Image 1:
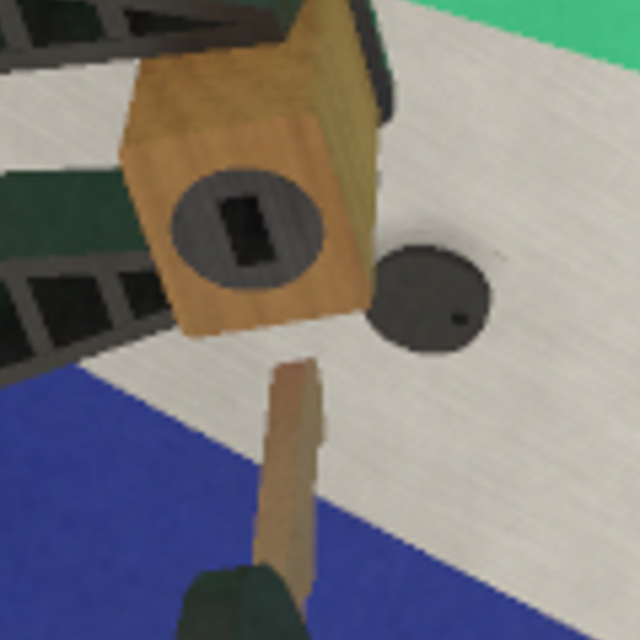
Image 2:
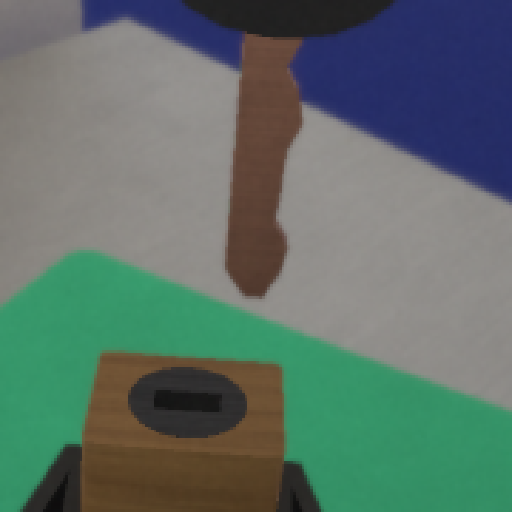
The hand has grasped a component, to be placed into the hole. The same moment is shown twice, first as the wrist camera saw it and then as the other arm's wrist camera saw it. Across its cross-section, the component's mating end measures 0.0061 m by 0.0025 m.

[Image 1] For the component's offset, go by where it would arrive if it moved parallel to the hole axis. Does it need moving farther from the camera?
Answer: No.
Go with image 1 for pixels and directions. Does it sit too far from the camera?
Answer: Yes.
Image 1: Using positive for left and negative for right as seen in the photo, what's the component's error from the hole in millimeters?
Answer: -5 mm
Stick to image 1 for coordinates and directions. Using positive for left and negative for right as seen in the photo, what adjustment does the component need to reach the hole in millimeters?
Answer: +5 mm
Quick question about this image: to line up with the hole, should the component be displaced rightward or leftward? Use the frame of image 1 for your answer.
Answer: It should be displaced leftward.
